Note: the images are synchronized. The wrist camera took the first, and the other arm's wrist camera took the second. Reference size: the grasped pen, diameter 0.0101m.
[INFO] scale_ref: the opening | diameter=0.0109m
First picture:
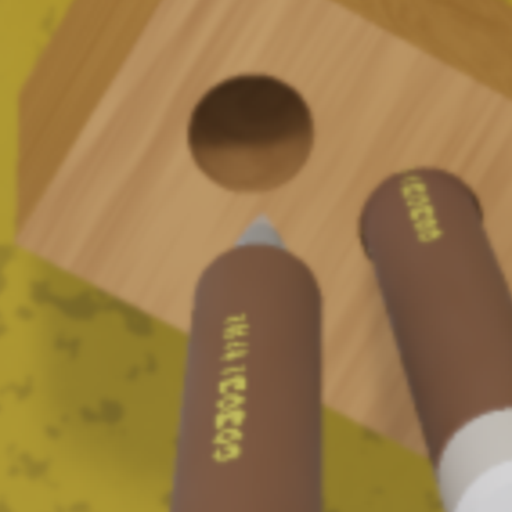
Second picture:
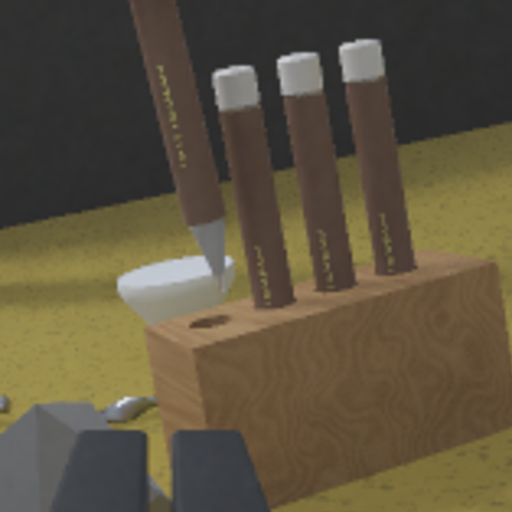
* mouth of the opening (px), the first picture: x=251, y=133
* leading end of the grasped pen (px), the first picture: x=262, y=220
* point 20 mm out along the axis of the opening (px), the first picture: x=268, y=217
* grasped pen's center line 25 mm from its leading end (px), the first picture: x=255, y=339
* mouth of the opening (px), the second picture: x=210, y=322
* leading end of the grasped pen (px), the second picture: x=223, y=291
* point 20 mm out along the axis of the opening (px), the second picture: x=195, y=240
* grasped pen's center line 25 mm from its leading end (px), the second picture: x=198, y=190
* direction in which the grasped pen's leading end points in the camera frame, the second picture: [0.24, 0.94, 0.22]
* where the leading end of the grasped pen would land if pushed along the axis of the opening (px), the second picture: x=229, y=321
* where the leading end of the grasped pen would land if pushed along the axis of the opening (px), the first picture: x=255, y=190
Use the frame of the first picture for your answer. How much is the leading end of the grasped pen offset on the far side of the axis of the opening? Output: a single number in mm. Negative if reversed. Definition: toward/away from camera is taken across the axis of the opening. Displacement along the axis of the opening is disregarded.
5.1
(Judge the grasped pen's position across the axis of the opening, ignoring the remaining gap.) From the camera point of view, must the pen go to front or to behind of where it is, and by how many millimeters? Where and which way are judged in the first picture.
To front, 5.1 mm
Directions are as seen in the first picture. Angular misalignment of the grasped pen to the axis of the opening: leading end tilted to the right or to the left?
right
